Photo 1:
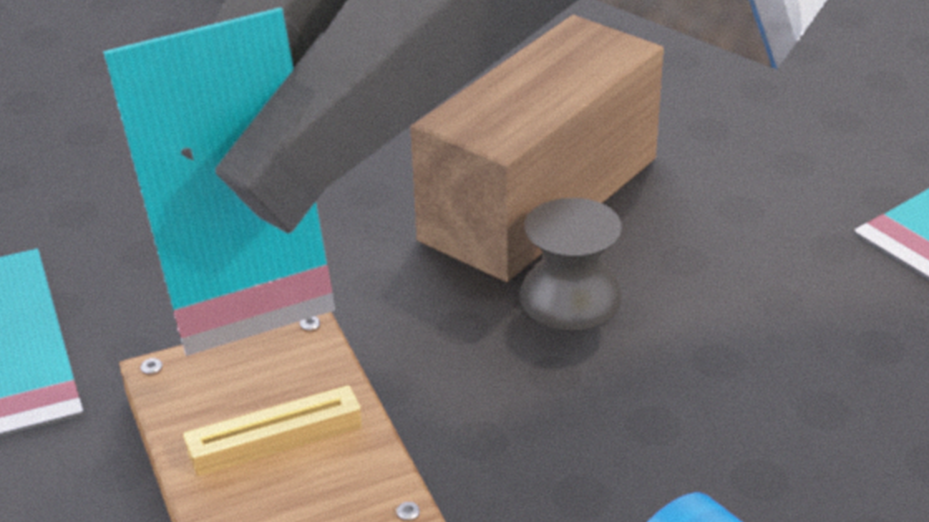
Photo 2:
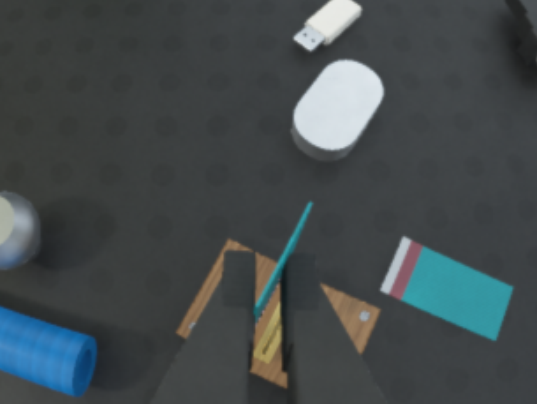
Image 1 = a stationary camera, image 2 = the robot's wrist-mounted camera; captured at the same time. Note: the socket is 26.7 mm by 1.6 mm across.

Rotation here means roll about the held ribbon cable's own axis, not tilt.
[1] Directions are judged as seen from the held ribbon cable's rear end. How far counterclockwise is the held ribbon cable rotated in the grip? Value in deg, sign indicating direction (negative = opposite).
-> -25
